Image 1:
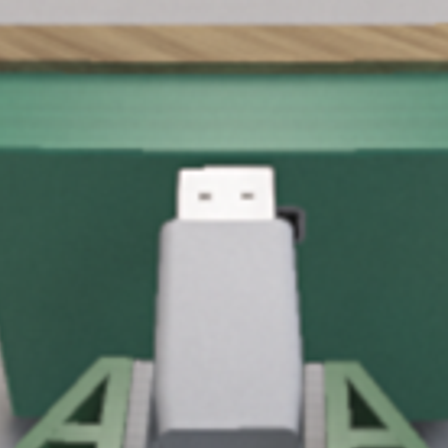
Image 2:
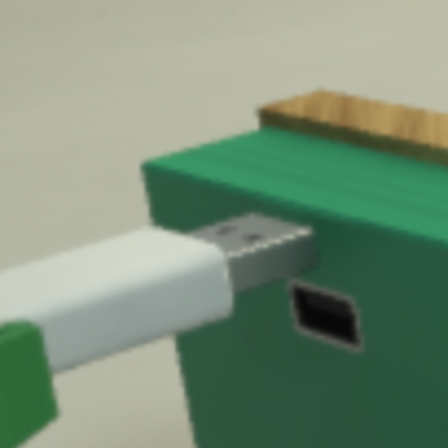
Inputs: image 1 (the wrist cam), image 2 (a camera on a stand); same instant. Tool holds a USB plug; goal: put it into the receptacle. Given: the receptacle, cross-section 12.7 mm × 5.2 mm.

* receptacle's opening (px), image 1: (251, 225)
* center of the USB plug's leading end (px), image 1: (226, 182)
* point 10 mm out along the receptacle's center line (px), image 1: (250, 275)
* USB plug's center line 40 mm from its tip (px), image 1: (228, 412)
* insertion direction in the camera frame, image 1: [0.02, -0.44, 0.90]
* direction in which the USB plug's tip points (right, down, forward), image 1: [-0.02, -0.43, 0.90]
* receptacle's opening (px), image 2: (325, 314)
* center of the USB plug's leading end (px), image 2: (286, 239)
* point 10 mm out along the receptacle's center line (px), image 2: (246, 341)
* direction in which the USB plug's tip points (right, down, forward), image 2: [0.71, -0.29, 0.64]
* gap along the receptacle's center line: 1 mm
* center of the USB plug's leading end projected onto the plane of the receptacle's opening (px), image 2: (297, 236)
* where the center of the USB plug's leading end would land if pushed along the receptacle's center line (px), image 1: (226, 175)
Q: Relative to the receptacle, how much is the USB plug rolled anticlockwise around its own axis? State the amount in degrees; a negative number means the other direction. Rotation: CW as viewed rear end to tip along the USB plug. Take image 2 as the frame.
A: -1
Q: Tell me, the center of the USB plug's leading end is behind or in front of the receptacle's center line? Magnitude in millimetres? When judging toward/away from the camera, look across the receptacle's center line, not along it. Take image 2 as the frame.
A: 0 mm
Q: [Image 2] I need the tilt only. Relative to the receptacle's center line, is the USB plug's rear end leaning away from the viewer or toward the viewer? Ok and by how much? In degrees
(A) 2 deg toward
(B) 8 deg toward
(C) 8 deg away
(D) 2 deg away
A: A
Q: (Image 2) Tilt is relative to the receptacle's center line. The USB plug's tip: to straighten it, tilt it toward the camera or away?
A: Toward, by 2°.
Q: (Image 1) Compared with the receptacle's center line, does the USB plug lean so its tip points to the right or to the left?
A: left
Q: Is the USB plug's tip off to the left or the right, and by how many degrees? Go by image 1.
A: The left, 2°
